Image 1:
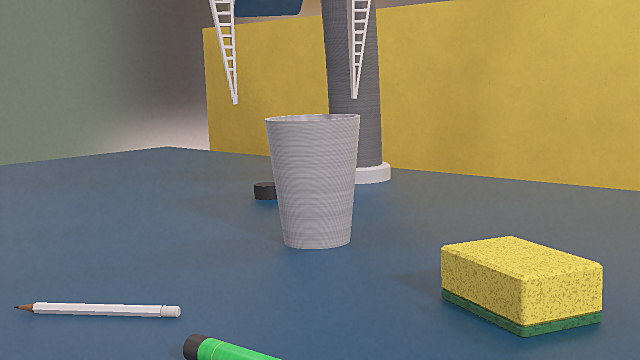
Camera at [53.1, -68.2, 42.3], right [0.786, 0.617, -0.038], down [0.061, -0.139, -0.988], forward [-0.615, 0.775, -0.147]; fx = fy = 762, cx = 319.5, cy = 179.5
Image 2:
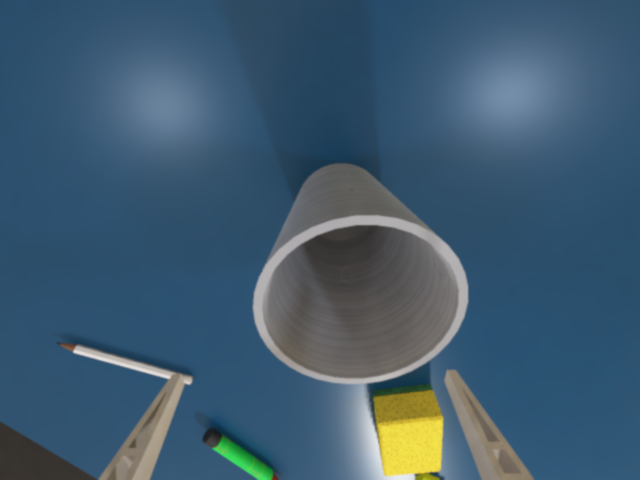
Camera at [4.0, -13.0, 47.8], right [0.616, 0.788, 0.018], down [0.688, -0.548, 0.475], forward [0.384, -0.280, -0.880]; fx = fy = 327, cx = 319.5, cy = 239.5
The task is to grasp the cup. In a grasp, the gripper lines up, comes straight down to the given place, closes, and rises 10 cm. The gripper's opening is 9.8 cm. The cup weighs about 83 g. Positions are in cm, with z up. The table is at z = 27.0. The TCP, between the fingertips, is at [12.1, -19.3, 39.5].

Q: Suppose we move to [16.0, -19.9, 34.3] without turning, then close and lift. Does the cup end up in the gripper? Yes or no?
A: No

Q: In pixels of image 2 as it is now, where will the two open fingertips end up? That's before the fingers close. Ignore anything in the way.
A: [264, 342] and [437, 339]

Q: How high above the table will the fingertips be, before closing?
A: 7.3 cm

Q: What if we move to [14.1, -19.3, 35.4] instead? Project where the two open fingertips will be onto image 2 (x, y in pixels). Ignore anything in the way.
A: [243, 330] and [435, 328]

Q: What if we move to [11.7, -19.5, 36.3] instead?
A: [197, 317] and [413, 314]

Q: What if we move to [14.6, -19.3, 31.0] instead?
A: [261, 285] and [416, 284]
